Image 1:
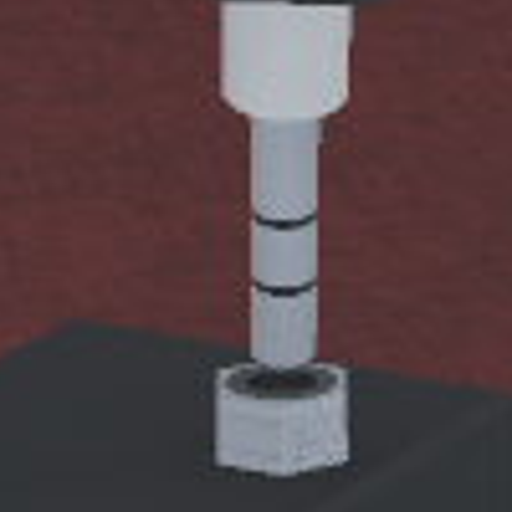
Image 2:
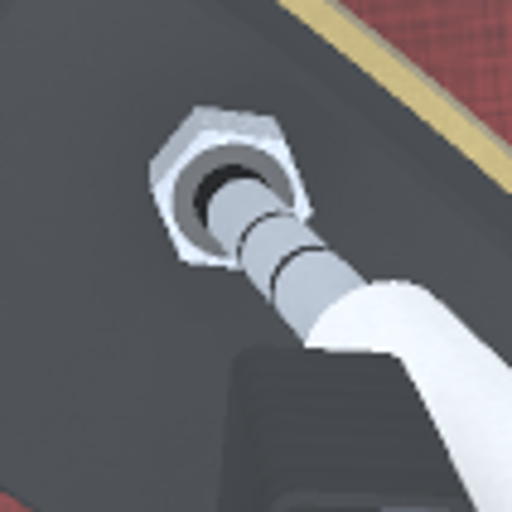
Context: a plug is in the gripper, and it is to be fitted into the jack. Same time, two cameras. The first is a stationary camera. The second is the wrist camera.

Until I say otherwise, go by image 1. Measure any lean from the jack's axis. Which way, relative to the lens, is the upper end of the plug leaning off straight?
Toward the lens
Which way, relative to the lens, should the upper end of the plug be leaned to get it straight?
Away from the lens
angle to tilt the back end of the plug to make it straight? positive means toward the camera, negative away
-13°
